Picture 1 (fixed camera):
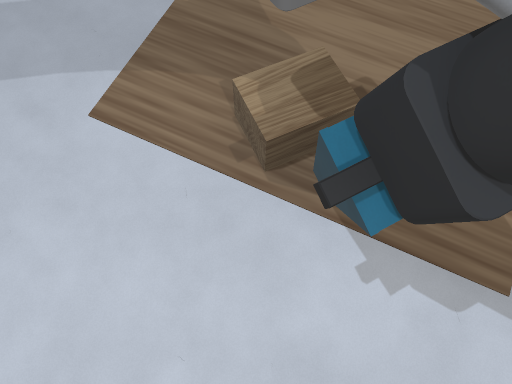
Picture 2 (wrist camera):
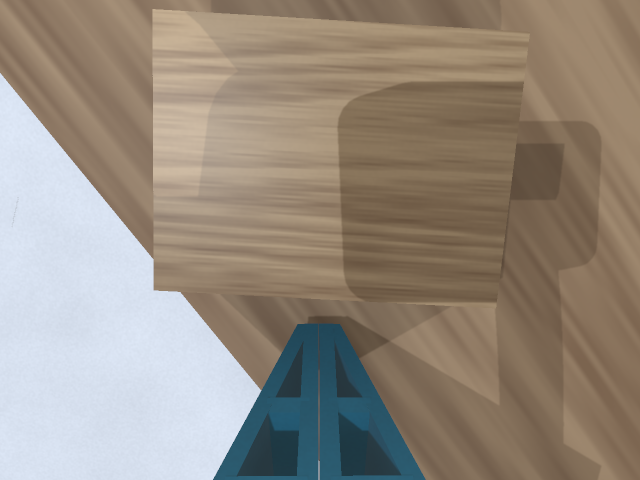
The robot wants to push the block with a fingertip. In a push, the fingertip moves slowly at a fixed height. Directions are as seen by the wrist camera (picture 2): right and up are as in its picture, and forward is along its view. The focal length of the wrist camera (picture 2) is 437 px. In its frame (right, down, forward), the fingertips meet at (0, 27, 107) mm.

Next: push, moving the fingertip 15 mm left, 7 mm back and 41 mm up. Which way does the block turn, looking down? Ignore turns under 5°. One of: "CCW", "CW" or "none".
CW

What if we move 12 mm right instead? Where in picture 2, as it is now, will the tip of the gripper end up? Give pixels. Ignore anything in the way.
(368, 351)

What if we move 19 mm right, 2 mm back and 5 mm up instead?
(396, 331)
